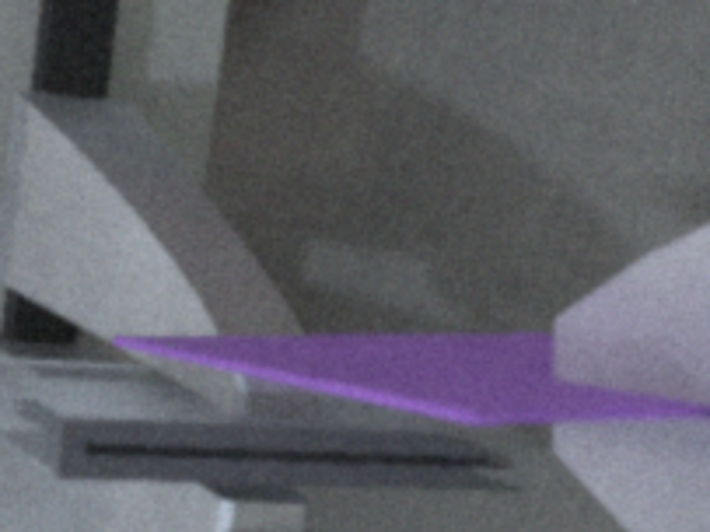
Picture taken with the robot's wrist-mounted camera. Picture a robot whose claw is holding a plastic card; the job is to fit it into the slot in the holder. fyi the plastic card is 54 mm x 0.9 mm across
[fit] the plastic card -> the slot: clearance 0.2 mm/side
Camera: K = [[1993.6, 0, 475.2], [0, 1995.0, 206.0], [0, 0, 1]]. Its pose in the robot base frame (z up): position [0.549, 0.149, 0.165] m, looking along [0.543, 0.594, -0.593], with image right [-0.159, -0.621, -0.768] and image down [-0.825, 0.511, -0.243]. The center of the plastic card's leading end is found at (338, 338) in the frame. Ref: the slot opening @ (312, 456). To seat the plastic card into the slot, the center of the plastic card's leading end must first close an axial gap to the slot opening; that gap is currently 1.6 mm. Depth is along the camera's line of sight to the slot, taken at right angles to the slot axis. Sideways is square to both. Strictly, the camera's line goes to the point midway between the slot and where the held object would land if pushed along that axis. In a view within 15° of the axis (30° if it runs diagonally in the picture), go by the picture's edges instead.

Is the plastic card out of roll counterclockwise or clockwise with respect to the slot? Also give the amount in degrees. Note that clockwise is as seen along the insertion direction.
Counterclockwise, 4 deg
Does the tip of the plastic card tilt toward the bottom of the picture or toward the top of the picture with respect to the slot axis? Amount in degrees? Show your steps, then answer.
Tip at (338, 338)
30 mm back along its center line: (456, 357)
If it were straight, that would be at (455, 372)
The difference has a component of 14.3 px toward the top of the picture
At about 9.76 px/mm, that's 14.3 / 9.76 = 1.5 mm
Its tail end leans asin(1.5 / 30) = 3° that way, so its tip points toward the bottom of the picture
=> Down, 3 deg
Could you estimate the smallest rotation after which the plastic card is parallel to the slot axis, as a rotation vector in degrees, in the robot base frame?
[0, -1, -3]
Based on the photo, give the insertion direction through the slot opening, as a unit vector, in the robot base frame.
[0.60, 0.78, -0.16]
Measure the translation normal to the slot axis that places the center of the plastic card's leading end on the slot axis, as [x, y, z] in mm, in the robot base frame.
[-11.3, 8.4, -1.3]
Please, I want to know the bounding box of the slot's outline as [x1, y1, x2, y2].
[94, 443, 509, 468]
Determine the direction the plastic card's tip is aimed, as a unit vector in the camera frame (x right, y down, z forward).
[-0.46, -0.01, 0.89]
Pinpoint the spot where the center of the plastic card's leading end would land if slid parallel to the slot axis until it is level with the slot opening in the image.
(333, 337)
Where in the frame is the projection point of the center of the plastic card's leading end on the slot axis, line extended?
(318, 459)
